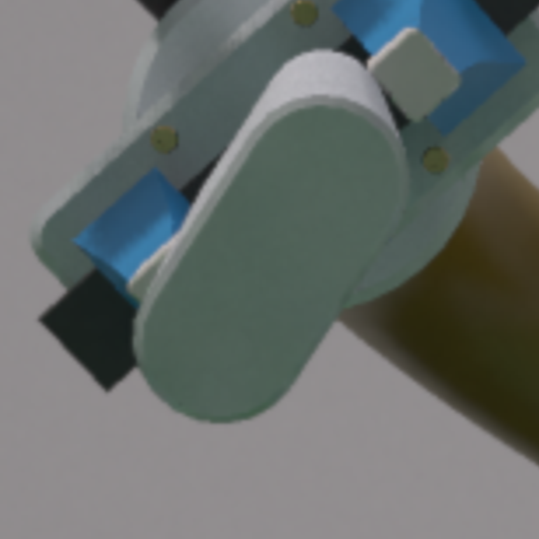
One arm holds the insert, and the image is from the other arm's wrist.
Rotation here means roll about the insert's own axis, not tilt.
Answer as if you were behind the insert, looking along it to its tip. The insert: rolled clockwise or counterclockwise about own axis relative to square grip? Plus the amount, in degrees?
Clockwise, 15 degrees
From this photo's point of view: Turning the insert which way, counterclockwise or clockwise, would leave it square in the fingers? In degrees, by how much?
Clockwise, 15 degrees
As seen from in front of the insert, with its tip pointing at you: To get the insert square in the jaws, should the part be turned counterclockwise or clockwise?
Clockwise
